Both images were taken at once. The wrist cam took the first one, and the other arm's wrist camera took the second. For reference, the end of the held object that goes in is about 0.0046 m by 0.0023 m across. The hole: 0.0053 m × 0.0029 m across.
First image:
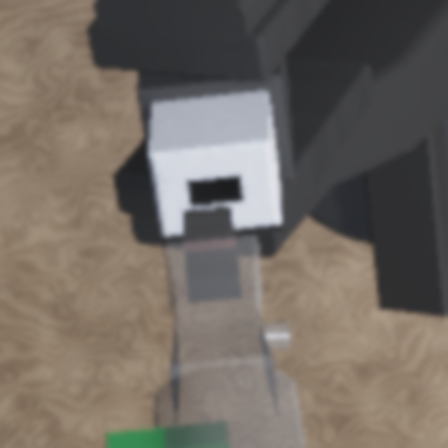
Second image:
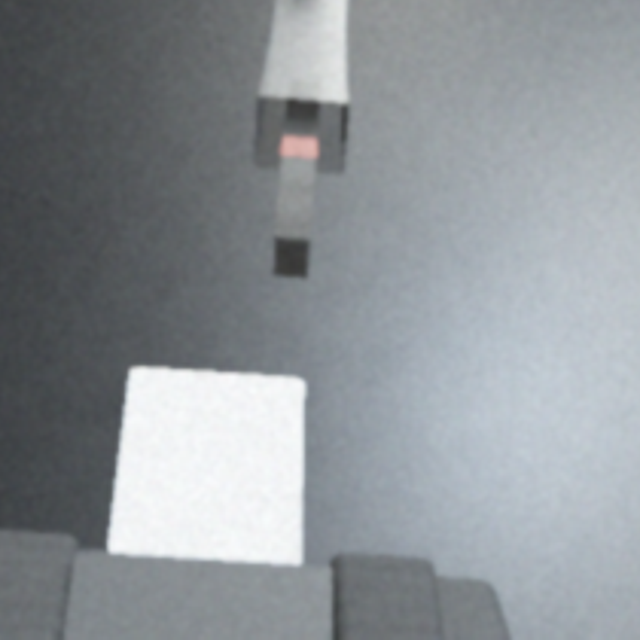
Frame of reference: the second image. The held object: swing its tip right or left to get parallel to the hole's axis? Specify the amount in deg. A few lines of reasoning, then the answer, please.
Tip at [291, 258]
20 mm back along its center line: [309, 28]
If it were straight, that would be at [297, 38]
The difference has a component of 11.2 px right
At about 13.29 px/mm, that's 11.2 / 13.29 = 0.8 mm
Its rear end leans asin(0.8 / 20) = 2° that way, so its tip points left
Answer: 2° right
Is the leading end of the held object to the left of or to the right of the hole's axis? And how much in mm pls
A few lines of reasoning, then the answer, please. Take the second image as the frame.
Tip at [291, 258], hole at [213, 426]
Gap along the axis ≈ 12.1 mm
Pushed straight in, it lands at [286, 432]
Its miss has a component of 73.6 px right
Scale that way ≈ 17.36 px/mm
Offset = 73.6 / 17.36 = 4.2 mm
Answer: 4.2 mm right
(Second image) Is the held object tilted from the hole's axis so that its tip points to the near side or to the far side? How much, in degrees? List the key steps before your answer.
Tip at [291, 258]
20 mm back along its center line: [309, 28]
If it were straight, that would be at [297, 38]
The difference has a component of 11.4 px to the near side
At about 9.52 px/mm, that's 11.4 / 9.52 = 1.2 mm
Its rear end leans asin(1.2 / 20) = 3° that way, so its tip points to the far side
Answer: 3° to the far side
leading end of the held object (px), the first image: [207, 218]
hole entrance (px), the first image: [215, 191]
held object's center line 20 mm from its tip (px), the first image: [218, 333]
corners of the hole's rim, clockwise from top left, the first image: [186, 180], [240, 175], [243, 201], [190, 206]
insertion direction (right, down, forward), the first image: [0.02, -0.47, 0.88]
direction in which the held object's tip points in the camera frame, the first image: [-0.04, -0.43, 0.90]
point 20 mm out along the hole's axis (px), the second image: [232, 158]
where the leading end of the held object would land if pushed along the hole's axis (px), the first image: [208, 153]
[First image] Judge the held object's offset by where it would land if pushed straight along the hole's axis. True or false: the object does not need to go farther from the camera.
False
